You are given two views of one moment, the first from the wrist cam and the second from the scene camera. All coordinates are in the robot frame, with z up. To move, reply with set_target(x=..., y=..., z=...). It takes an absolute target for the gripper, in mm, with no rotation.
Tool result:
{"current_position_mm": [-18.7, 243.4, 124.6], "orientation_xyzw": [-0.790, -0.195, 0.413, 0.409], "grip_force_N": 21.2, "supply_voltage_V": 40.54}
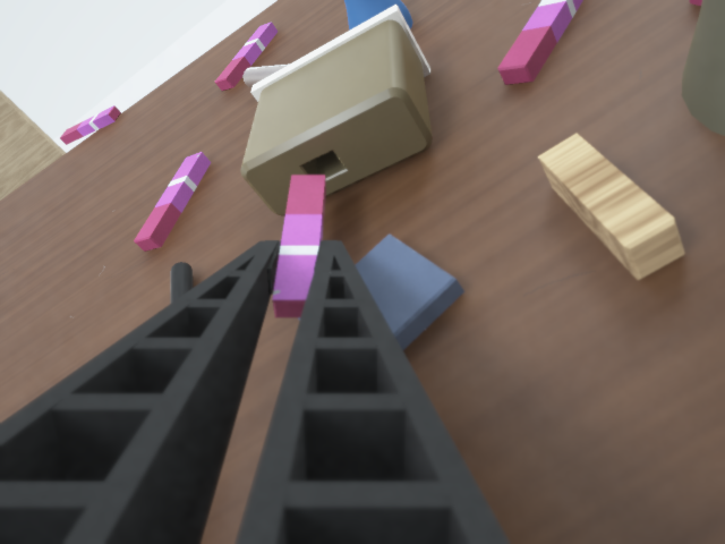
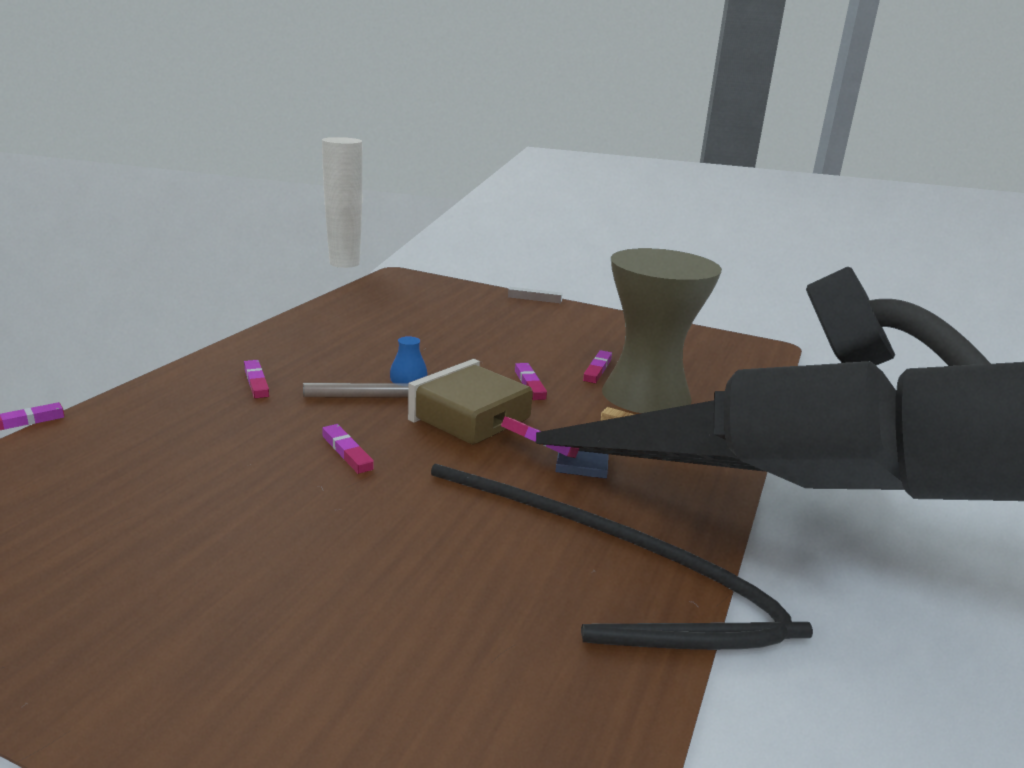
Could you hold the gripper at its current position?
set_target(x=-18.7, y=243.4, z=124.6)
